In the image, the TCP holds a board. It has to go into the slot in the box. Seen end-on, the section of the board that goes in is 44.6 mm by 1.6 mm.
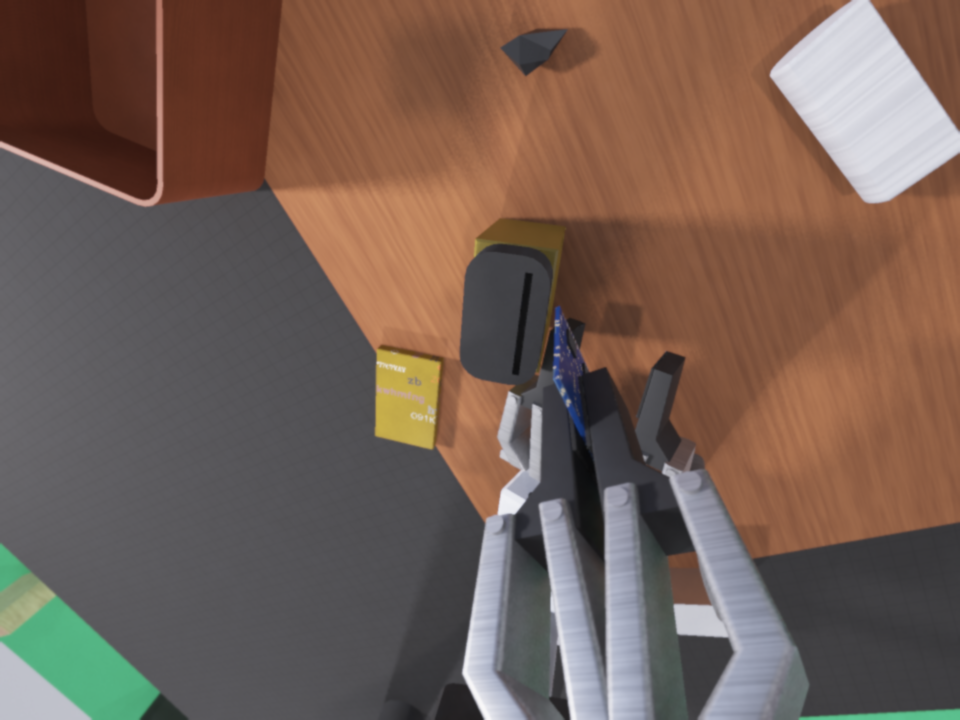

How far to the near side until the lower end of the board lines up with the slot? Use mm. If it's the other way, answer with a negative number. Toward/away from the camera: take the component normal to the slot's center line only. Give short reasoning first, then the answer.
Leading end at (581, 358), slot at (521, 326)
Gap along the axis ≈ 19.2 mm
Pushed straight in, it lands at (582, 338)
Its miss has a component of 0.2 px to the far side
Scale that way ≈ 2.24 px/mm
Offset = 0.2 / 2.24 = 0.1 mm
=> +0.1
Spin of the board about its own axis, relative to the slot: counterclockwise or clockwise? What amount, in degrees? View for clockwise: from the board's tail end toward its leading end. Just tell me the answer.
32° counterclockwise
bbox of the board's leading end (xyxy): [555, 306, 604, 406]
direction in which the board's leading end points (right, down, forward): [0.15, -0.43, 0.89]
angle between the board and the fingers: 17°
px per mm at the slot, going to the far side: 2.2
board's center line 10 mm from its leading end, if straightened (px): (580, 370)
